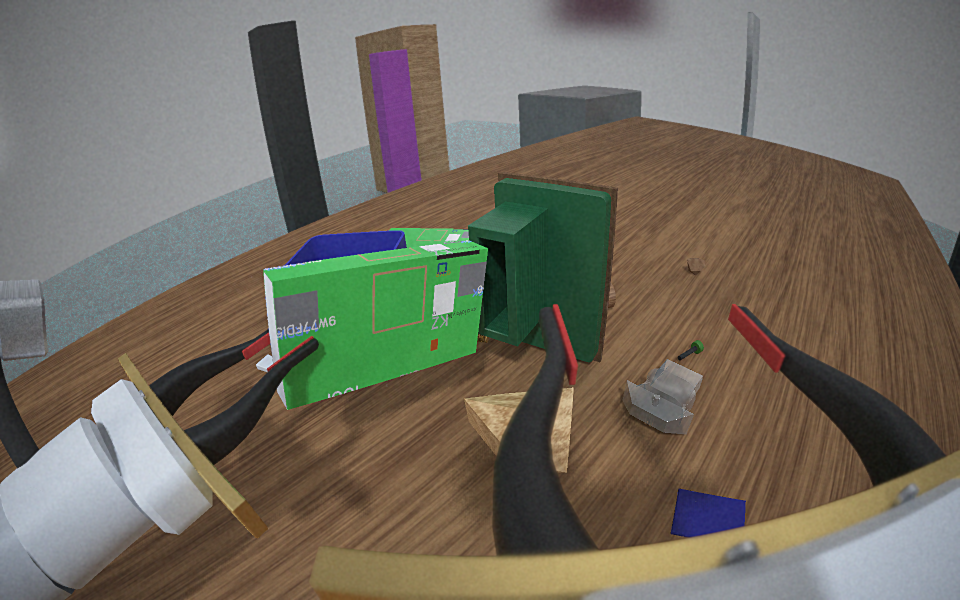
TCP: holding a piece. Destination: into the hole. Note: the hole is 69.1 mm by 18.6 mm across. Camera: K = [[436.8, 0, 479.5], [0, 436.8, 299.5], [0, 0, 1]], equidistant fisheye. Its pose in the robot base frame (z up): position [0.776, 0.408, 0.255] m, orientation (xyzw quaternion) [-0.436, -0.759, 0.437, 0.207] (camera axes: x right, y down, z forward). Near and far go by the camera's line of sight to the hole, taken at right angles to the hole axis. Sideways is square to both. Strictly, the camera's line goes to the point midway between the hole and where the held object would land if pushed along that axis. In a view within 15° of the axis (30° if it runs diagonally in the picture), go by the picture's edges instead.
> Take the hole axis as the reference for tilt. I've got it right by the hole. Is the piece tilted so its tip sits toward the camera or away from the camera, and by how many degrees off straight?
Tip toward the camera, 1.6°
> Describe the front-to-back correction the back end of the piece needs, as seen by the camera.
Leaning toward the camera
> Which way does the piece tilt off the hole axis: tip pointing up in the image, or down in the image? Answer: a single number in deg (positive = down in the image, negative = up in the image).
22.2
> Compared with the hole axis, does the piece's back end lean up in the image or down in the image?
up
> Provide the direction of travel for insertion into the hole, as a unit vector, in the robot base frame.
[-1.00, 0.00, 0.00]
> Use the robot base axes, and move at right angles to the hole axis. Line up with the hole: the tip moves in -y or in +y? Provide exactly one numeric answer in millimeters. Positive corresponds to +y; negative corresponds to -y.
2.0
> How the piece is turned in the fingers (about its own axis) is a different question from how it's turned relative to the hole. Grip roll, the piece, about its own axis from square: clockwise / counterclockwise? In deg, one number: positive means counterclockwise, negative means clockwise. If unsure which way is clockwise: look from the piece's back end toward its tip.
-2.2
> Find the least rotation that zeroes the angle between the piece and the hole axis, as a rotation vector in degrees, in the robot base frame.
[0, 14, 17]
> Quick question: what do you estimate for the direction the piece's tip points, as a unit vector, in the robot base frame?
[-0.93, 0.30, -0.24]
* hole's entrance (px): (493, 289)
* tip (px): (472, 297)
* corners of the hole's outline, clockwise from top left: (477, 238), (504, 243), (507, 335), (484, 328)
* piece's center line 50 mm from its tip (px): (401, 313)
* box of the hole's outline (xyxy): [477, 238, 507, 335]
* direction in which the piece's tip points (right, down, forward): [0.76, -0.18, 0.63]
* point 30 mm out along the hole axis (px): (468, 312)
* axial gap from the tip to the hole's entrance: 21.2 mm
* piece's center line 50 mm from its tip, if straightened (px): (421, 342)
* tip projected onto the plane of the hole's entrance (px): (490, 282)
